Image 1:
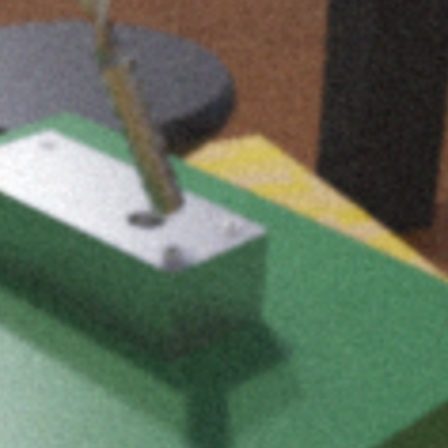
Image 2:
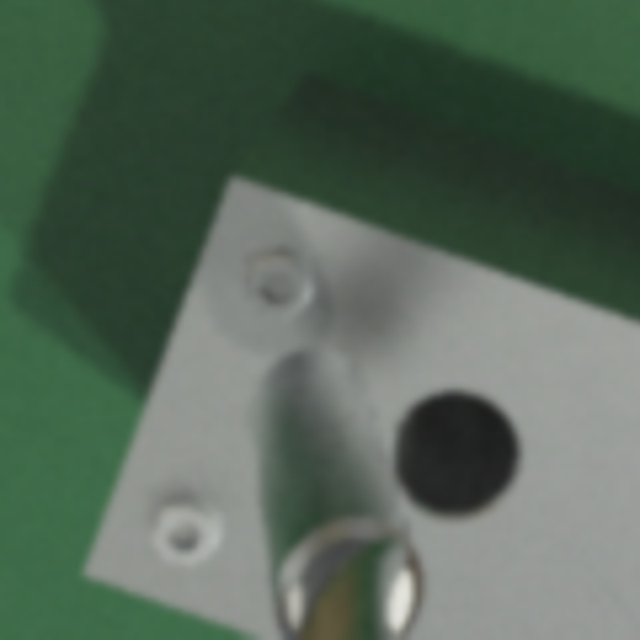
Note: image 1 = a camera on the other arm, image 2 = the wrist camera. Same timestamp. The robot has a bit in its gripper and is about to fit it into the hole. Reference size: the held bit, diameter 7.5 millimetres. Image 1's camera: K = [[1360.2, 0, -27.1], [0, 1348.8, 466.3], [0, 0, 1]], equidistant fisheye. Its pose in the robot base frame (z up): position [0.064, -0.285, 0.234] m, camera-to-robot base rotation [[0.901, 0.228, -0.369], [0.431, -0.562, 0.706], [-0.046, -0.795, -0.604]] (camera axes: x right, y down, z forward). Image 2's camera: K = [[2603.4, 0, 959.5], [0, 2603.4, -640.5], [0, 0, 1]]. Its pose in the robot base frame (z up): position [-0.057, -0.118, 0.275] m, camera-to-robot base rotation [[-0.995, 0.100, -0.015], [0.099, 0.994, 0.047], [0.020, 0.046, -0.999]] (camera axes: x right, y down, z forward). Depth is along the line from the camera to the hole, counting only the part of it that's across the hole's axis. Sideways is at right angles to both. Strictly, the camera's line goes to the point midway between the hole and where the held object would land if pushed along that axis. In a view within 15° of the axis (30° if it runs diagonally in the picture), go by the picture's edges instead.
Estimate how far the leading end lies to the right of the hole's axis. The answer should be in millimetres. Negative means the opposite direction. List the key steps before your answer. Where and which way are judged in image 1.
Leading end at [169, 210], hole at [146, 219]
Gap along the axis ≈ 6.9 mm
Pushed straight in, it lands at [168, 240]
Its miss has a component of 22.4 px to the right
Scale that way ≈ 4.79 px/mm
Offset = 22.4 / 4.79 = 4.7 mm
=> 4.7
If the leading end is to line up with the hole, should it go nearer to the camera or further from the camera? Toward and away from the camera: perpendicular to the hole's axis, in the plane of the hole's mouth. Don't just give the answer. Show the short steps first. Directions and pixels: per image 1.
Image 1: leading end at [169, 210], hole at [146, 219]
Image 2: leading end at [308, 406], hole at [454, 455]
Let g be the gap along the axis, d the offset away from image 1's camera, and s the offset to the right in image 1
s ≈ 4.7 mm
In image 1 it looks 2.0 mm out along the axis: 0.89 g + 0.45 d = 2.0
In image 2 it looks -9.9 mm across the axis (right is positive): 0.7 d - 0.71 s = -9.9
Solving: g = 7.0 mm, d = -9.4 mm
=> further
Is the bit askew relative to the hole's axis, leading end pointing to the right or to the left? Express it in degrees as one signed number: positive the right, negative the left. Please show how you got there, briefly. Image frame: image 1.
Leading end at [169, 210]
30 mm back along its center line: [123, 80]
If it were straight, that would be at [172, 73]
The difference has a component of 48.9 px to the left
At about 5.18 px/mm, that's 48.9 / 5.18 = 9.4 mm
Its back end leans asin(9.4 / 30) = 18° that way, so its leading end points to the right
=> 18
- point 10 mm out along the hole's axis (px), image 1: [147, 177]
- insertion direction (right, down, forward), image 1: [0.05, 0.80, 0.60]
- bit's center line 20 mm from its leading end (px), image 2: [330, 504]
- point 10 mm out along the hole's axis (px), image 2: [426, 529]
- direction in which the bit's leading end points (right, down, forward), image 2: [-0.30, 0.10, 0.95]
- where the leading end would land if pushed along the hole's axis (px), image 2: [332, 359]
